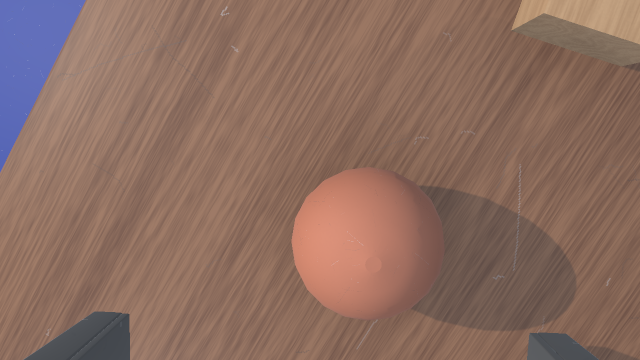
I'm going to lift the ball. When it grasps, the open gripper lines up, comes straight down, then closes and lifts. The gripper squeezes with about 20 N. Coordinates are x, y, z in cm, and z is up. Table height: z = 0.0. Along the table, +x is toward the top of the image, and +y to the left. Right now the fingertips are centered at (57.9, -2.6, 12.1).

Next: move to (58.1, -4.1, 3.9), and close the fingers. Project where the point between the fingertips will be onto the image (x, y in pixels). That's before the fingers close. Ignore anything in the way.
(366, 251)

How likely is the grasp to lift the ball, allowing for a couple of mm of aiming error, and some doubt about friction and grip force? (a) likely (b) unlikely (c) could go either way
a

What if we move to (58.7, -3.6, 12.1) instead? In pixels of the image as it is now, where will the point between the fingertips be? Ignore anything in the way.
(370, 320)

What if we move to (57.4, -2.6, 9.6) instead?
(327, 325)

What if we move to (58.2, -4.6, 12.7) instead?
(418, 355)

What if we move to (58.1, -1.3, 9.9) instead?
(281, 307)

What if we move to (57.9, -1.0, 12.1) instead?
(257, 349)
